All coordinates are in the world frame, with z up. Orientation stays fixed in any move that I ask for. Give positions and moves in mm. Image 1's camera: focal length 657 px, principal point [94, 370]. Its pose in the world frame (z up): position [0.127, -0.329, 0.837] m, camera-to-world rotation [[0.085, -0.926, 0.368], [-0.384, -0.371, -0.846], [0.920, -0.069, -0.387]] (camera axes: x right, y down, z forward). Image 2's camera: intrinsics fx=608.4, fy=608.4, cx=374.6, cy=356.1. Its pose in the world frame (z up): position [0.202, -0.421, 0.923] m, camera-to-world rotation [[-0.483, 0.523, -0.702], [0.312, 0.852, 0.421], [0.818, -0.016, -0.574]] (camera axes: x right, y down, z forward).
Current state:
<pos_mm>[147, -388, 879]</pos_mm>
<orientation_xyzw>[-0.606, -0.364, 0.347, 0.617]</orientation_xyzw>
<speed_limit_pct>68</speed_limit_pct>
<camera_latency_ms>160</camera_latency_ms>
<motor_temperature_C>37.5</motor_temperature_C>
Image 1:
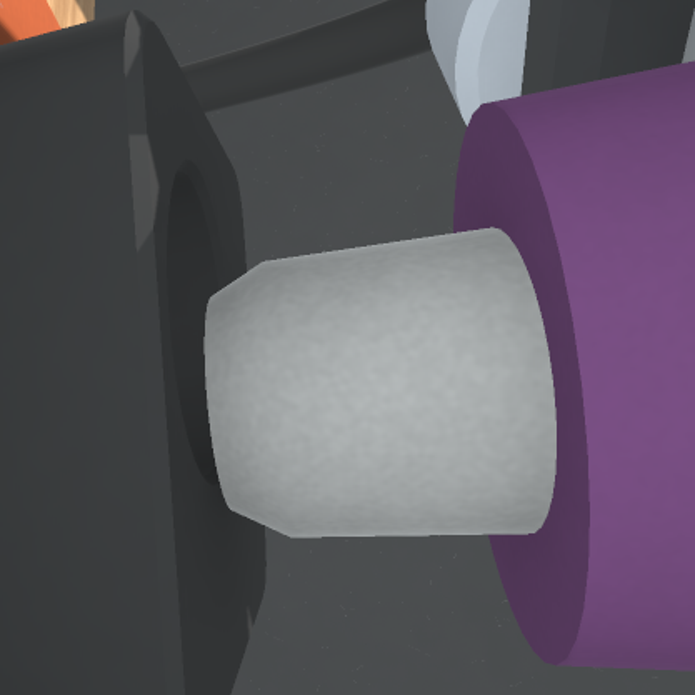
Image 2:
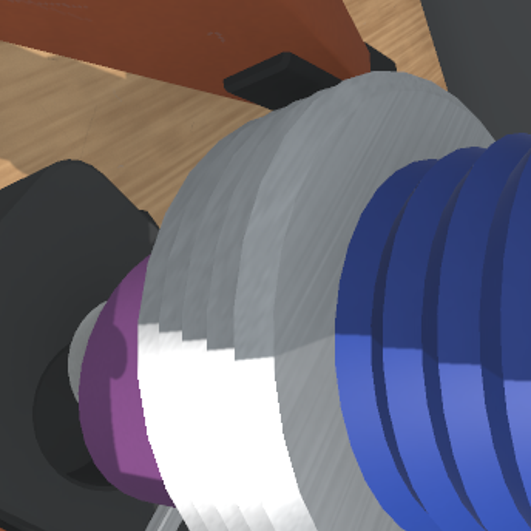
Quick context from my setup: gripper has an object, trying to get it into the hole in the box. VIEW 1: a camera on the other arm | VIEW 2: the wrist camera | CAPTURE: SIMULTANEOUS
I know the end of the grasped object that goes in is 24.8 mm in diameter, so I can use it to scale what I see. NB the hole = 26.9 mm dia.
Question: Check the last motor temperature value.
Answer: 37.5 C
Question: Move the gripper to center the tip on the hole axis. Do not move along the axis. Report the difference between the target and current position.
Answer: [5, 6, 0]
